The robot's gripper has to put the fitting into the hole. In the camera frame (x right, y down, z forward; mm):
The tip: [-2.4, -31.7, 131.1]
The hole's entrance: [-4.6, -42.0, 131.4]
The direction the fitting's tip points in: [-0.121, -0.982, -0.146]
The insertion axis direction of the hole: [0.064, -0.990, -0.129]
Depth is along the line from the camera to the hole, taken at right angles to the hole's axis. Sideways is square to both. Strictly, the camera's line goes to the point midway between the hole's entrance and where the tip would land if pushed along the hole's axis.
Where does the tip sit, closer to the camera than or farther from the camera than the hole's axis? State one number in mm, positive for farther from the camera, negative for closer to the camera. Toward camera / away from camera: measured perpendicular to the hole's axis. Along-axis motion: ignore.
-1.7
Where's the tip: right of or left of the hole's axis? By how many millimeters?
2.8 mm right
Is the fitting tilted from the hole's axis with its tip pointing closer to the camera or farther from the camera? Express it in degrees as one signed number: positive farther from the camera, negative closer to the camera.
-1
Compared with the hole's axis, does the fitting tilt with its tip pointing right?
No
